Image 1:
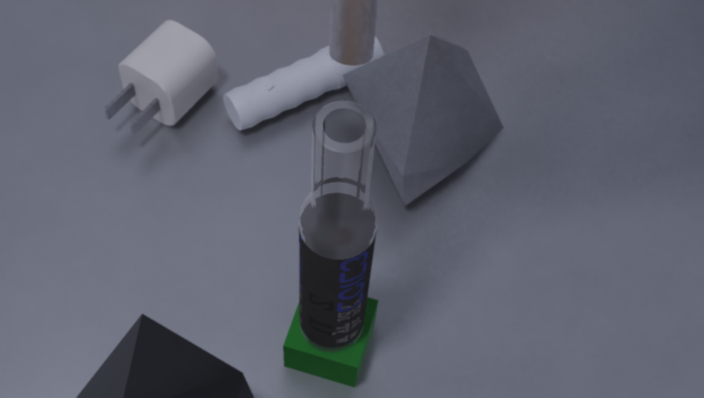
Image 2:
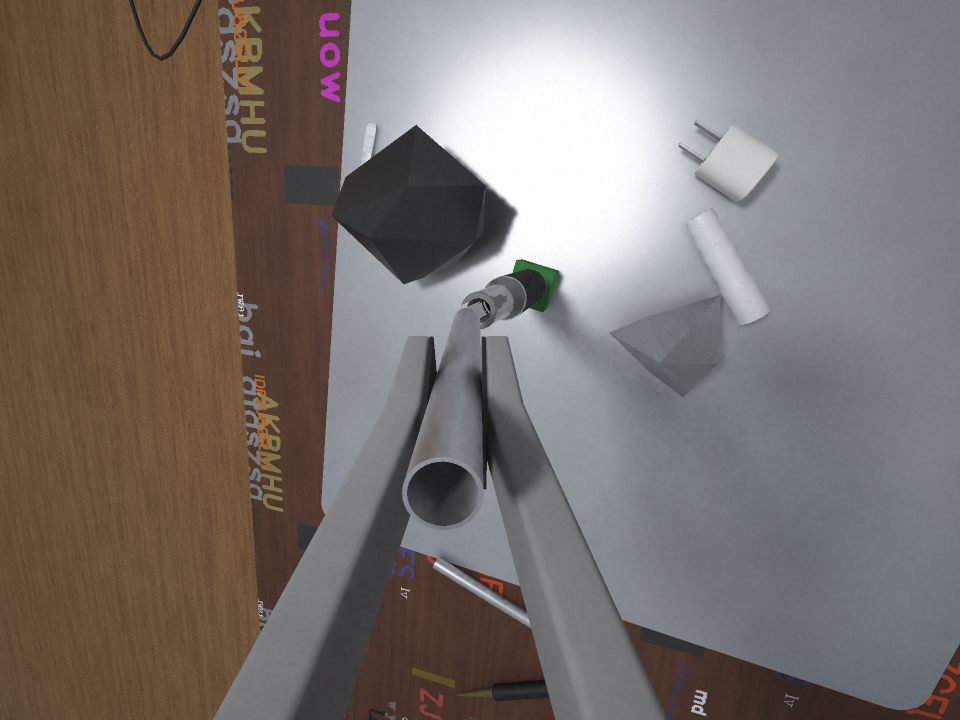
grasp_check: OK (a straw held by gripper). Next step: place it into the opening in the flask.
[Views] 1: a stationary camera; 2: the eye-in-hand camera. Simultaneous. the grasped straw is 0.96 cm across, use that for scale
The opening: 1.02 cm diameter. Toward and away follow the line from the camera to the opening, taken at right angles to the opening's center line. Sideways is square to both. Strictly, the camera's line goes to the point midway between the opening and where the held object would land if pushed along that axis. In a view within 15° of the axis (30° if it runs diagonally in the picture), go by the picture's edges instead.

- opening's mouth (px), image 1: (344, 125)
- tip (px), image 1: (351, 53)
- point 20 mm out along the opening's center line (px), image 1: (348, 70)
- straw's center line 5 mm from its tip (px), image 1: (352, 33)
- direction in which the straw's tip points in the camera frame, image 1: [-0.06, 0.74, 0.67]
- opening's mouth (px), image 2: (478, 310)
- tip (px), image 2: (466, 321)
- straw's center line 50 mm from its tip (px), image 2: (462, 354)
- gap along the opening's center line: 22.9 mm
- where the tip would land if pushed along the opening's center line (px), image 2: (484, 312)
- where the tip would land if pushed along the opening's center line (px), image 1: (346, 116)

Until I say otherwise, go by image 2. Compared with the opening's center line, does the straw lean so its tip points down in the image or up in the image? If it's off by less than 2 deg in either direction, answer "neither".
up

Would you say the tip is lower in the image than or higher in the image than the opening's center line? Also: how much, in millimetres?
lower, 1.6 mm

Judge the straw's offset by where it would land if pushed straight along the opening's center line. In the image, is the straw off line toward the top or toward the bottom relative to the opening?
Toward the bottom

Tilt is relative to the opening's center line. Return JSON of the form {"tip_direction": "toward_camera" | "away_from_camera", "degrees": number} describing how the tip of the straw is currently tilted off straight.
{"tip_direction": "away_from_camera", "degrees": 14.4}

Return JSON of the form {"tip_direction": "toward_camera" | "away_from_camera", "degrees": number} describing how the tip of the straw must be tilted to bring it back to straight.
{"tip_direction": "toward_camera", "degrees": 14.4}

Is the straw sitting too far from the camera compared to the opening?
No

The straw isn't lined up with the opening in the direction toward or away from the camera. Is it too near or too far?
Too near
